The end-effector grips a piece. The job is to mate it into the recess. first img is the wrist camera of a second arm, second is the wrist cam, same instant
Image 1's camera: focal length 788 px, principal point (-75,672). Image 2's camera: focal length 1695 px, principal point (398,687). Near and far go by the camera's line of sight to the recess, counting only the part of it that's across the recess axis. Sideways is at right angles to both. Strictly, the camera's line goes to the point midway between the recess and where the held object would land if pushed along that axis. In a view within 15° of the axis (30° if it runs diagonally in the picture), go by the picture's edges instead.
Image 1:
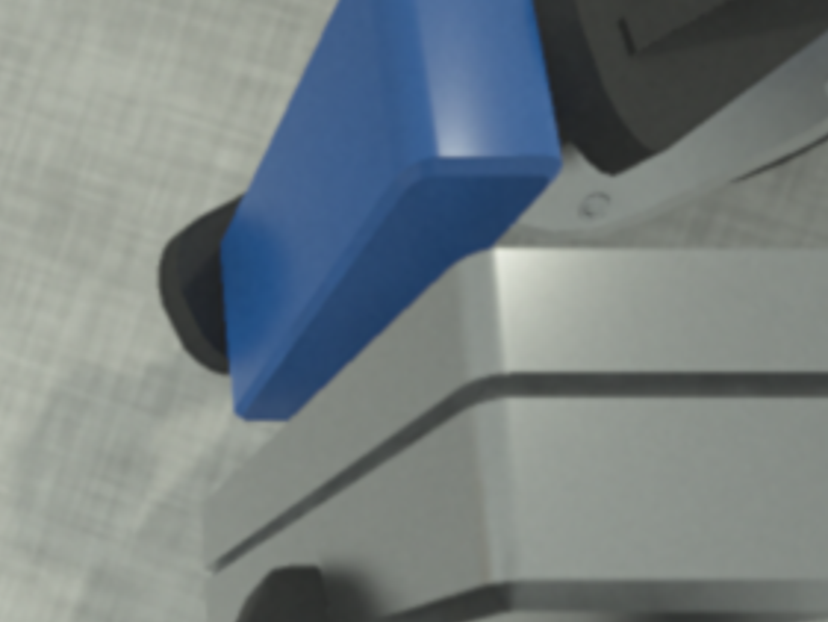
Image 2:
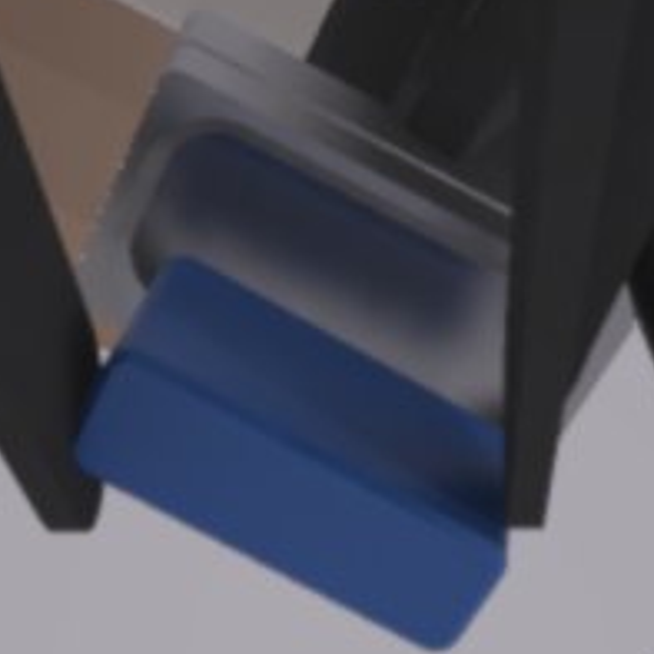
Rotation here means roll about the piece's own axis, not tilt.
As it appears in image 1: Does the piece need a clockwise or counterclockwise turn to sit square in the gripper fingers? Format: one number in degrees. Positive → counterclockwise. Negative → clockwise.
-30
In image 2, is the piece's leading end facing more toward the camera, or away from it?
Away
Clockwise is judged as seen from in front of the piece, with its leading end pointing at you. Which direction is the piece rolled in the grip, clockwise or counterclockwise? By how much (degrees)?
30° counterclockwise
